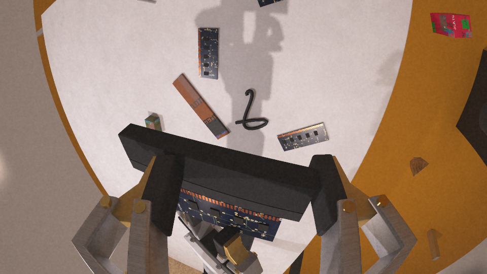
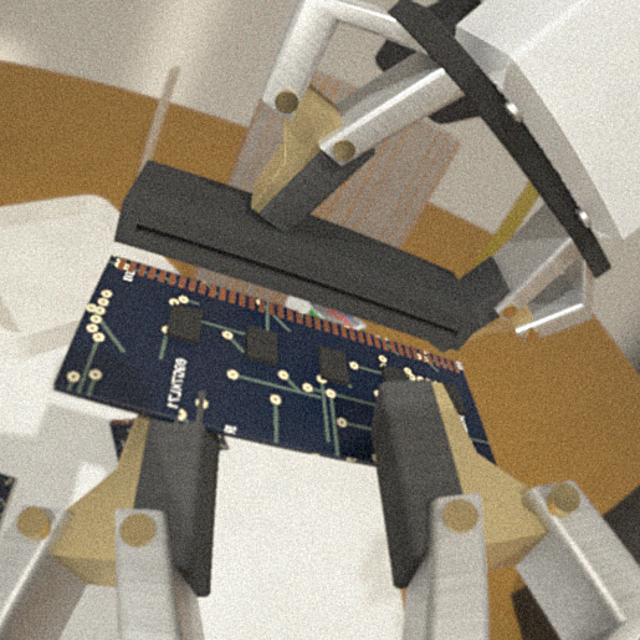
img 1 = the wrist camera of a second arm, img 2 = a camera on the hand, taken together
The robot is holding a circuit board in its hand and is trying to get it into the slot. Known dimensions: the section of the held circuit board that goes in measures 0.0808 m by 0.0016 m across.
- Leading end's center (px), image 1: (206, 195)
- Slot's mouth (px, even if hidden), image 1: (206, 186)
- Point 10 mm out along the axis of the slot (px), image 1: (209, 198)
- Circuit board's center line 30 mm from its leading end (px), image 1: (212, 220)
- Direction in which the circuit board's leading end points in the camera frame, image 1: [0.02, -0.78, -0.63]
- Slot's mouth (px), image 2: (314, 284)
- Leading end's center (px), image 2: (304, 315)
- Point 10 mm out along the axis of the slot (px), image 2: (317, 312)
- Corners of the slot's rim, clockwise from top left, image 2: (143, 225), (454, 329), (450, 335), (141, 233)
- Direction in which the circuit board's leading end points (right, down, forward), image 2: [-0.03, -0.67, 0.74]
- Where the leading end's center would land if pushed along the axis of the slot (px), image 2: (302, 285)
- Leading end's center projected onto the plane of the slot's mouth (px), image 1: (203, 183)

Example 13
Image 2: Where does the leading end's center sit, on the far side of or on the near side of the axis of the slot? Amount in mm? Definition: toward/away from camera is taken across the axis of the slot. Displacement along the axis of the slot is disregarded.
0.0 mm

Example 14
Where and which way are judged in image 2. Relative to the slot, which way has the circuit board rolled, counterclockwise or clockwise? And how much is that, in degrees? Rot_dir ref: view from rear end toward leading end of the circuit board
0°

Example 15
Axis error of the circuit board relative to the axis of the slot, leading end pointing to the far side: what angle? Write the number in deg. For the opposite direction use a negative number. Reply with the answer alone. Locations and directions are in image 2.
0

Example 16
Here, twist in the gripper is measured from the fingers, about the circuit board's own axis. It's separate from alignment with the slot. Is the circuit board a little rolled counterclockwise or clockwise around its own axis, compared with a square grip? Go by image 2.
Clockwise

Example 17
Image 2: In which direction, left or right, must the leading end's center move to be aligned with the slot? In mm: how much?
Right, 2.8 mm

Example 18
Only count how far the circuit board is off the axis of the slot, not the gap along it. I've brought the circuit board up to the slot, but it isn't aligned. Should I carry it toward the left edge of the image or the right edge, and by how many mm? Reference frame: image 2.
The right edge, 2.8 mm
